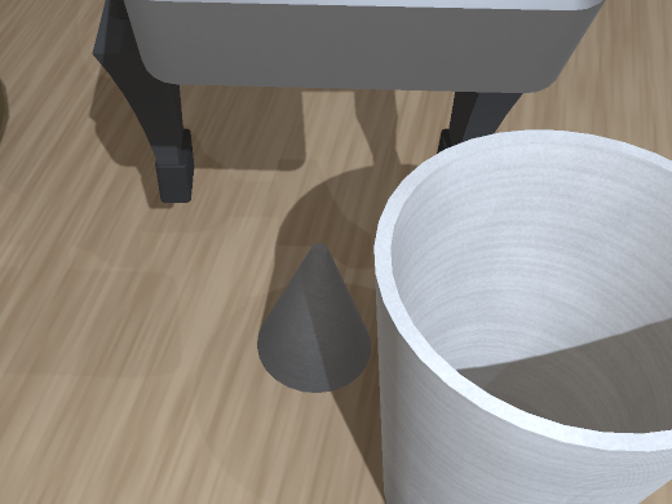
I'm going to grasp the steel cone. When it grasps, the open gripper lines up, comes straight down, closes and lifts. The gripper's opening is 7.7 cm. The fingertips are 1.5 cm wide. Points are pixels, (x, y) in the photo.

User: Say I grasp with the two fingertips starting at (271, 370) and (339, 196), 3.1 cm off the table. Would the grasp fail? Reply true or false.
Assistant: false
